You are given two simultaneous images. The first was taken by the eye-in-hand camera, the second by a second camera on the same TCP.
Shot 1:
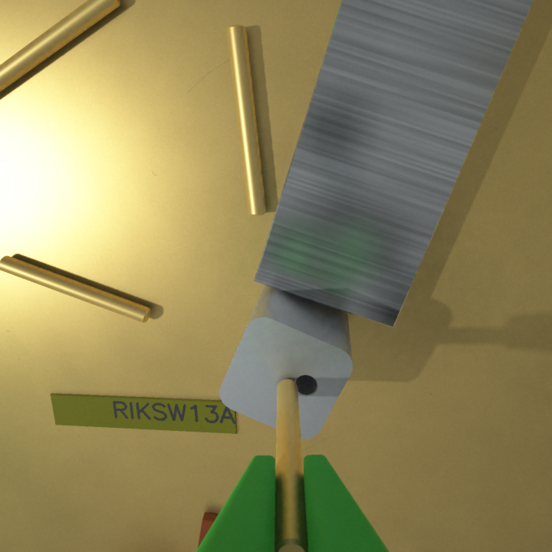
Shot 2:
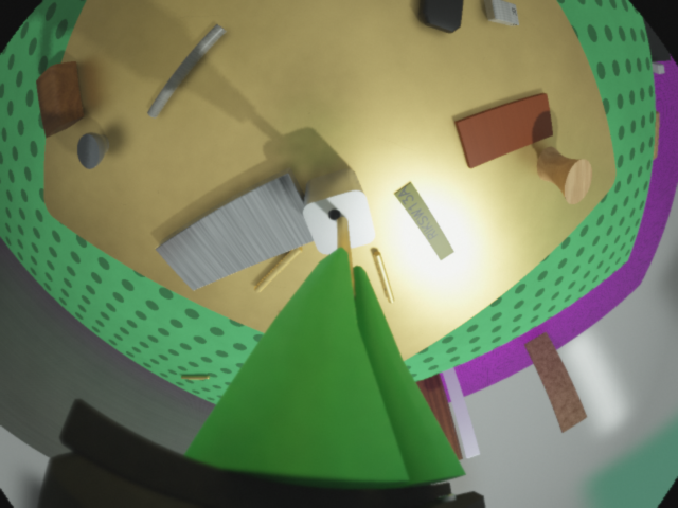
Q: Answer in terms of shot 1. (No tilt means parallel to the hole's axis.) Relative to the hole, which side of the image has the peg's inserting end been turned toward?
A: Left
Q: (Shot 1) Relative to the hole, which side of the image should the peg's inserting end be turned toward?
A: Right
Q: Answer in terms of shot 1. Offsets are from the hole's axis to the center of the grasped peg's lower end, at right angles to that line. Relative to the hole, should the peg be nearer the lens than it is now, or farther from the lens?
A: Nearer
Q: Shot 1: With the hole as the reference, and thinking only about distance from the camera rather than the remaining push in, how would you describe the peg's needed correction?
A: Closer to the camera
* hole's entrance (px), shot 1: (305, 385)
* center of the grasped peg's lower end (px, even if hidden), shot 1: (287, 387)
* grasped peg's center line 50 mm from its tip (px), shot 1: (290, 499)
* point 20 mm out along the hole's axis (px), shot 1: (302, 420)
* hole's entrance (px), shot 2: (334, 215)
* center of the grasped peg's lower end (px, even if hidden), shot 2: (342, 221)
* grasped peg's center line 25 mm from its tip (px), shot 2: (343, 243)
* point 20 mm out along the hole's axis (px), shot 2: (337, 233)
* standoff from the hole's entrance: 0 mm
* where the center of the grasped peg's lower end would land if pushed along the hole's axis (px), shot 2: (342, 221)
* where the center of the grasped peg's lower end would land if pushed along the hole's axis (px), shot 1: (287, 386)
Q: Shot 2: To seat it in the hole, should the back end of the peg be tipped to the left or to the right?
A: right
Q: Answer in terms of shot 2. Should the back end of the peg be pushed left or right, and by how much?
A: Right, 3.0°
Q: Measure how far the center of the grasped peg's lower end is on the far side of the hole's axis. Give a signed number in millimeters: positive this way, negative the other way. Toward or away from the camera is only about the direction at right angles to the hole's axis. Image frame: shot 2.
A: 5
